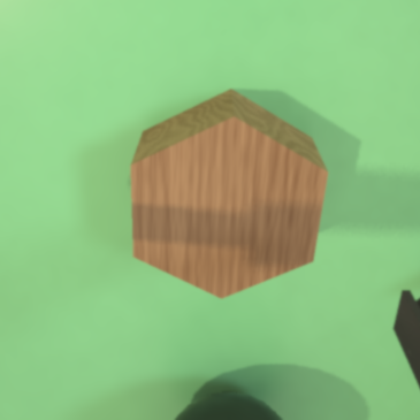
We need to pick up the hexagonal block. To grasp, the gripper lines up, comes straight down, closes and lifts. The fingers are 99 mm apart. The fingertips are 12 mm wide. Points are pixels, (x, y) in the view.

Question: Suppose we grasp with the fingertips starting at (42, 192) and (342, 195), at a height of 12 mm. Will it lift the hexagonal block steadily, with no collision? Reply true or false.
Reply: true
